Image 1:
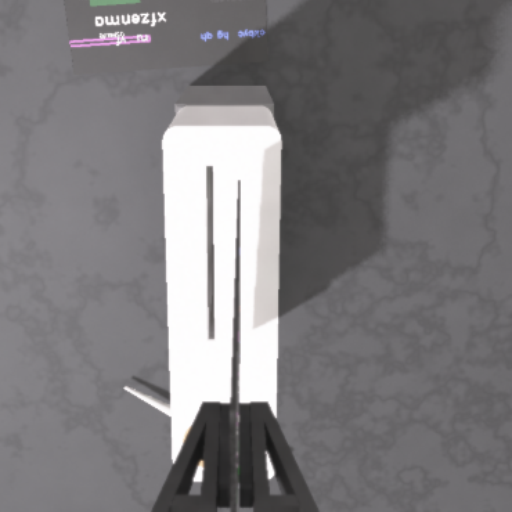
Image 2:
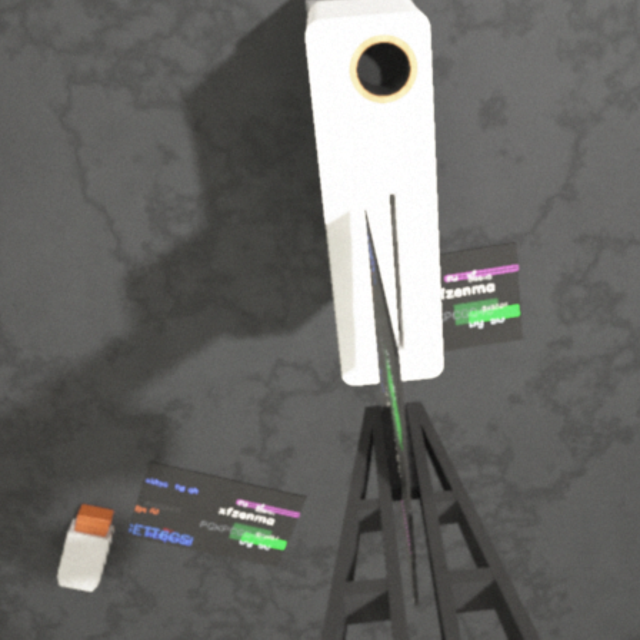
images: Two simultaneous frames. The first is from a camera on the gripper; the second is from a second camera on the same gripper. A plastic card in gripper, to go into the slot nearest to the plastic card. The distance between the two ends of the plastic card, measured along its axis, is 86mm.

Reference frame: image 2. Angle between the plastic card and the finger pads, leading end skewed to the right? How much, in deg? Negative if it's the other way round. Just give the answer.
-1
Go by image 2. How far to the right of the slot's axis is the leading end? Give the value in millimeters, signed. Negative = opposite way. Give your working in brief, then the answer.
Leading end at (372, 295), slot at (397, 276)
Gap along the axis ≈ 10.3 mm
Pushed straight in, it lands at (370, 279)
Its miss has a component of 26.8 px to the left
Scale that way ≈ 3.23 px/mm
Offset = 26.8 / 3.23 = 8.3 mm
So: -8.3
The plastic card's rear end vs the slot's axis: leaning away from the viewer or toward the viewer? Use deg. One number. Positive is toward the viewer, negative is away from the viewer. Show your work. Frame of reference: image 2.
If it were straight, the plastic card would be seen about 30° from end-on
It's seen about 24° from end-on
Its rear end leans 30 - 24 = 6° toward the viewer, so its leading end points away from the viewer
So: 6
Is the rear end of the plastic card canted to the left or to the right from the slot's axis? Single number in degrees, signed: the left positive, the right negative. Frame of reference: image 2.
-1
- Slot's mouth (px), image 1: (210, 256)
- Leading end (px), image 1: (239, 270)
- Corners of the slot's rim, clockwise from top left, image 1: (206, 166), (213, 166), (214, 339), (208, 339)
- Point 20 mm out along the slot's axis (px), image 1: (207, 285)
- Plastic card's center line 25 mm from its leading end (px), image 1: (238, 321)
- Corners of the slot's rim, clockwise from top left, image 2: (388, 195), (395, 194), (405, 350), (398, 350)
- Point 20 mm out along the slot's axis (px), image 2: (404, 310)
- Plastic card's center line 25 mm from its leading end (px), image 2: (379, 334)
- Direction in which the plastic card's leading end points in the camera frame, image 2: [-0.07, -0.29, 0.95]
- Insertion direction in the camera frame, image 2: [-0.06, -0.39, 0.92]
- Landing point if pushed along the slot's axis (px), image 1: (238, 256)
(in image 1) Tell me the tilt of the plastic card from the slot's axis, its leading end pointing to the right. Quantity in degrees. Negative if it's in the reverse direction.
1
